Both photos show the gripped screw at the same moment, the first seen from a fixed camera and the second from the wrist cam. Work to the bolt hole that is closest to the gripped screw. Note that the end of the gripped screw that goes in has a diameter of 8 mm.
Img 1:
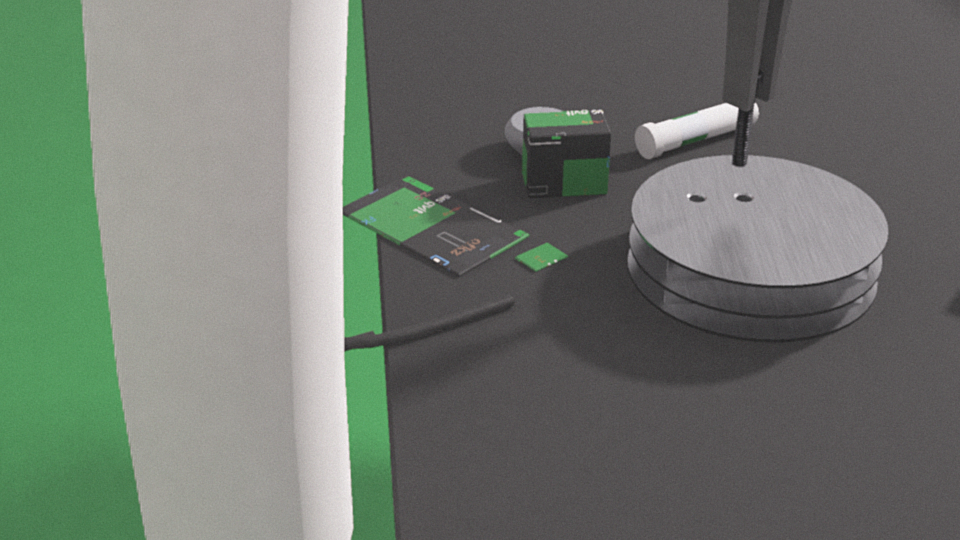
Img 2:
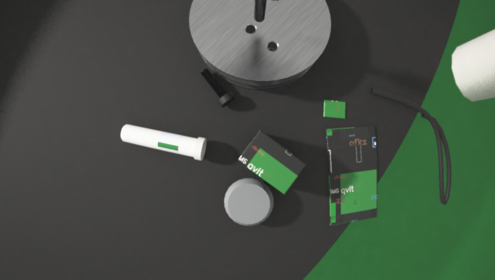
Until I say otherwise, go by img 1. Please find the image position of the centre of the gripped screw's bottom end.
(739, 164)

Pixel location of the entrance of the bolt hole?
(744, 197)

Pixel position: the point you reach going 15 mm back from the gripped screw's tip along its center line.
(742, 137)

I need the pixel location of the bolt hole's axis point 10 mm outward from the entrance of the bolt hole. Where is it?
(746, 179)

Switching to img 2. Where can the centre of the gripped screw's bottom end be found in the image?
(259, 18)

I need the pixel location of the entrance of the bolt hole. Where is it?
(250, 28)

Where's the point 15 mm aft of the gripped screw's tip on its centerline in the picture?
(260, 8)

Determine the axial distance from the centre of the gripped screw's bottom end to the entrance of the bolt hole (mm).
20.9

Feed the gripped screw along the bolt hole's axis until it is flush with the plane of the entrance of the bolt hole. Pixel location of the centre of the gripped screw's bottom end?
(258, 29)

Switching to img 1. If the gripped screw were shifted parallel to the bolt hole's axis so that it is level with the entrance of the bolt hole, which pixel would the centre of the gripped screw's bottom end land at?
(734, 200)

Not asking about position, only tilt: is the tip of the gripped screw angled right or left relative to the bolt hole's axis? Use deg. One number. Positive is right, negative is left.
0

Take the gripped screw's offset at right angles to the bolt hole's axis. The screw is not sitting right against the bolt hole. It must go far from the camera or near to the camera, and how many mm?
Far from the camera, by 4.5 mm.

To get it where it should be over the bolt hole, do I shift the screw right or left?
right

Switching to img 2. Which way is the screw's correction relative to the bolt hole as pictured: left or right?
Left

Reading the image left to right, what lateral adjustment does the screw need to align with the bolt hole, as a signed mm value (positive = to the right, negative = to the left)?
-6.3 mm
